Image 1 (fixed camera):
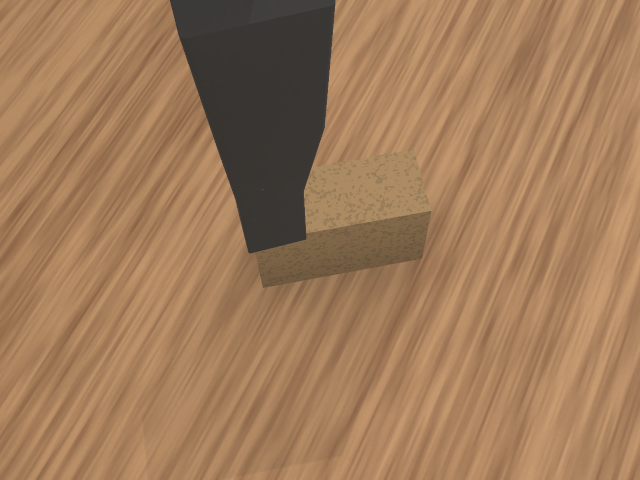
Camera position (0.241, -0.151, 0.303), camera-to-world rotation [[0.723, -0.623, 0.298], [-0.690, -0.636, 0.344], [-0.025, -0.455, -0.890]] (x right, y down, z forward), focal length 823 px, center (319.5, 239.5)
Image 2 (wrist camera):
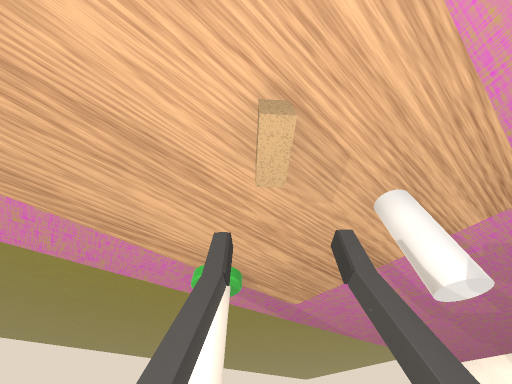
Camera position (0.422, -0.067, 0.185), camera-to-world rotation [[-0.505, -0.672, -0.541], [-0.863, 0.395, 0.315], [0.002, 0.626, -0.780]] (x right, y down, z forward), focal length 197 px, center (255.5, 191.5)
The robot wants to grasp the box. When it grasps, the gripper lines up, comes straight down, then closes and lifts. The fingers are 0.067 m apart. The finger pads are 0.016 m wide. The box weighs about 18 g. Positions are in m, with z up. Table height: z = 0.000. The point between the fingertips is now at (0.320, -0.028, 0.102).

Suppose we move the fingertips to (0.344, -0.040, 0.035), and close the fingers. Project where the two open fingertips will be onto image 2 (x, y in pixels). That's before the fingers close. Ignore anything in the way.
(235, 156) and (314, 154)

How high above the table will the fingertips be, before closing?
0.035 m

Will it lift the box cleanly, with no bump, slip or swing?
Yes
